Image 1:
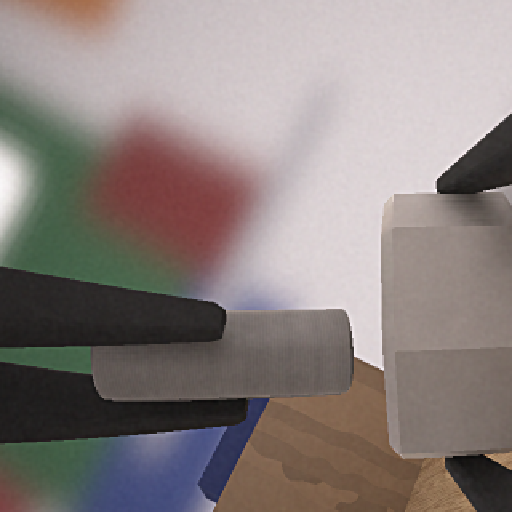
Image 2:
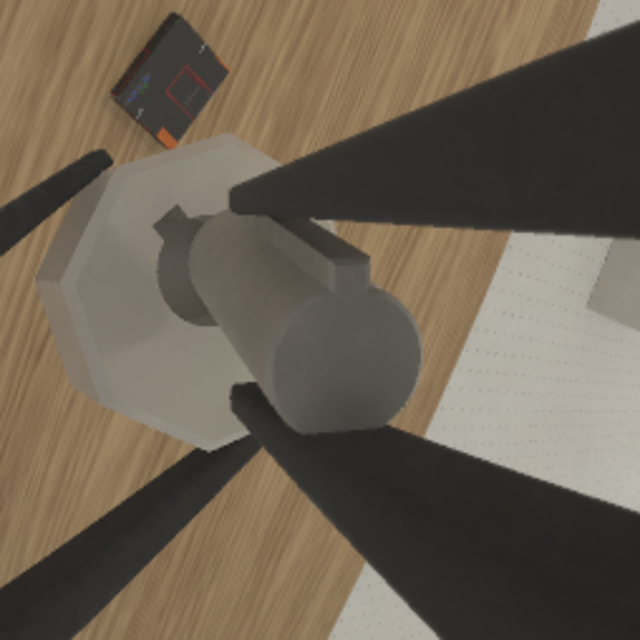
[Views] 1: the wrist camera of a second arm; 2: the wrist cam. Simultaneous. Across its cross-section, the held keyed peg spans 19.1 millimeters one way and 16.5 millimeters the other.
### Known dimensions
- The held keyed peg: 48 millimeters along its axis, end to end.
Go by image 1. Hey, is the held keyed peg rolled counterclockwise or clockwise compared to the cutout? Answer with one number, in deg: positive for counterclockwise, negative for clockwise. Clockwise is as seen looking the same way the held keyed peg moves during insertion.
-37.1
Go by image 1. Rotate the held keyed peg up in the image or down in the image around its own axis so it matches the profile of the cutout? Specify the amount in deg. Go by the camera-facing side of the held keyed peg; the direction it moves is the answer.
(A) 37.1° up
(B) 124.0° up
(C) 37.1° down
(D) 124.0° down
A
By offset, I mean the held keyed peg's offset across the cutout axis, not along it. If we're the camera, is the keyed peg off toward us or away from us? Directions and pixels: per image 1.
away from us
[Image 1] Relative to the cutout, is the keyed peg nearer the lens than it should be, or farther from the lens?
Farther
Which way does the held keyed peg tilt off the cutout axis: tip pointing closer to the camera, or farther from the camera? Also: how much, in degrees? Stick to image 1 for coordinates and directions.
16.4° farther
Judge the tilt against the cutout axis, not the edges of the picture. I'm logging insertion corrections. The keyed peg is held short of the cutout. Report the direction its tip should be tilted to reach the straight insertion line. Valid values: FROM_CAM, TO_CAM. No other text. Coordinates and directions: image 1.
TO_CAM
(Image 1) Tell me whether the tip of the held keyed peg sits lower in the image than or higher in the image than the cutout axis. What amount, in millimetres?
0.3 mm higher
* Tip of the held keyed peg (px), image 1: x=346, y=350
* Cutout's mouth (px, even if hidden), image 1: x=388, y=350
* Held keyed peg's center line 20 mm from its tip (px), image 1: x=244, y=353
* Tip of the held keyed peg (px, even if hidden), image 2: x=242, y=260
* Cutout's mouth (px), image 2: x=209, y=270
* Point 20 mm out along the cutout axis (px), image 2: x=264, y=273
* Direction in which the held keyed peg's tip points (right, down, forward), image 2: [-0.27, -0.16, 0.95]
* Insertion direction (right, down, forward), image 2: [-0.46, 0.04, 0.89]
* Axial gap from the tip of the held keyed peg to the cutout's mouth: 8.4 mm
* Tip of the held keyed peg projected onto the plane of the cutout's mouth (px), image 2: x=220, y=259
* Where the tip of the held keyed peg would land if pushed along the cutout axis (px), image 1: x=388, y=349
